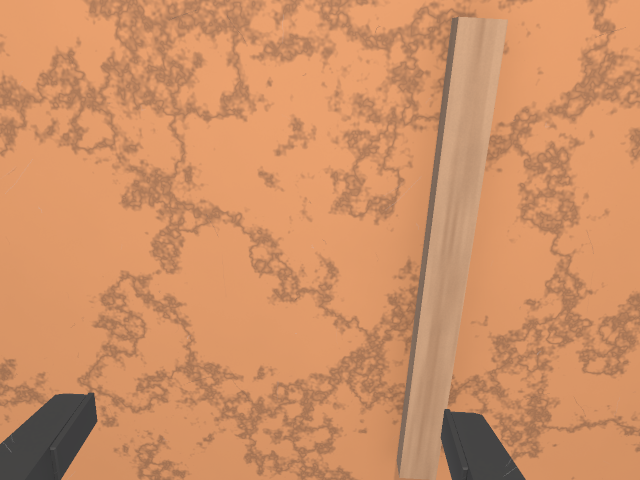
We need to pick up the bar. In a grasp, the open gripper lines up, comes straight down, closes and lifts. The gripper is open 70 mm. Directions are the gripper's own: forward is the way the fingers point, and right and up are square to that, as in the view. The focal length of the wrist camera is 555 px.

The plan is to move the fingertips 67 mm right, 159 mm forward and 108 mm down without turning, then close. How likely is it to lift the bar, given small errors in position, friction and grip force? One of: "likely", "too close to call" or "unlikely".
too close to call
